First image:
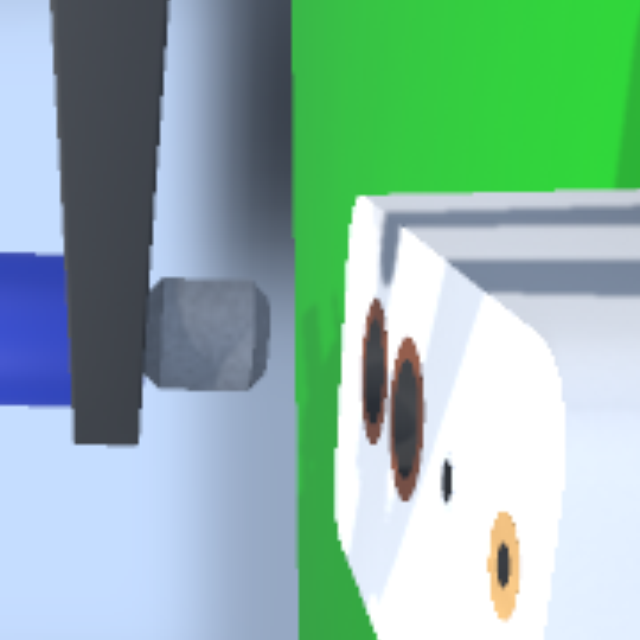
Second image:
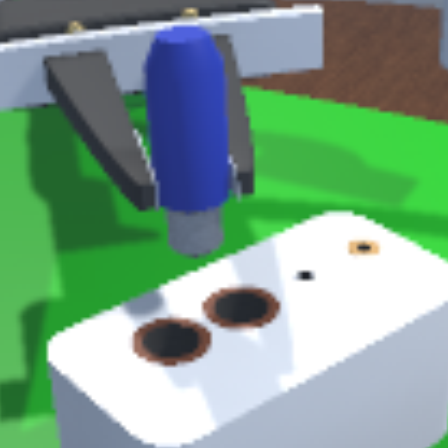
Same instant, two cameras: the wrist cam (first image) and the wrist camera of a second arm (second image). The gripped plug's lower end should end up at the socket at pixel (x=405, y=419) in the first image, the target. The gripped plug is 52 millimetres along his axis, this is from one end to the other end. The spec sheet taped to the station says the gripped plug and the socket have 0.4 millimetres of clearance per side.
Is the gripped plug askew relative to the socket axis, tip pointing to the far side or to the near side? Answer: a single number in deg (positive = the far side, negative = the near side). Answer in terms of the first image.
0.4
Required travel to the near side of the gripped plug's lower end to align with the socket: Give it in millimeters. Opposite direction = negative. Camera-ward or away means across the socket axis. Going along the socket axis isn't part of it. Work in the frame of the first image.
4.2
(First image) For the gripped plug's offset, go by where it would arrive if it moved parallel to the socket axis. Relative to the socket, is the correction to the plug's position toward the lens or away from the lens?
Toward the lens
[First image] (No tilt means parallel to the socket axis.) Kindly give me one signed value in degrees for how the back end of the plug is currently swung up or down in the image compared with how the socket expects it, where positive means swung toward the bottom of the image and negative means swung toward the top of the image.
-2.4°
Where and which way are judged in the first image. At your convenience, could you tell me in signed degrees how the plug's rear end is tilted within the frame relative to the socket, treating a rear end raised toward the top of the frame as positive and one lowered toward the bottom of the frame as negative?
+2.4°
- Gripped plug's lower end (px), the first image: (265, 336)
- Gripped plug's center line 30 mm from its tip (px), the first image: (6, 330)
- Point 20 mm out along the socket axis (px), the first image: (228, 421)
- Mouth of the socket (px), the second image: (241, 307)
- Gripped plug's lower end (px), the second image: (196, 247)
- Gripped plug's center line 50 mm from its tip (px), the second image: (182, 43)
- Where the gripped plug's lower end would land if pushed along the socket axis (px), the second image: (198, 302)
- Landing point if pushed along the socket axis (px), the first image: (400, 334)
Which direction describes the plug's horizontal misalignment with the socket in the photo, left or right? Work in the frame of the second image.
Left
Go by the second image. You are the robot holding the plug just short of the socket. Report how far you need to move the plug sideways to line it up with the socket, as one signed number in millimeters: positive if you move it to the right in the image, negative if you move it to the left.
+10.2 mm
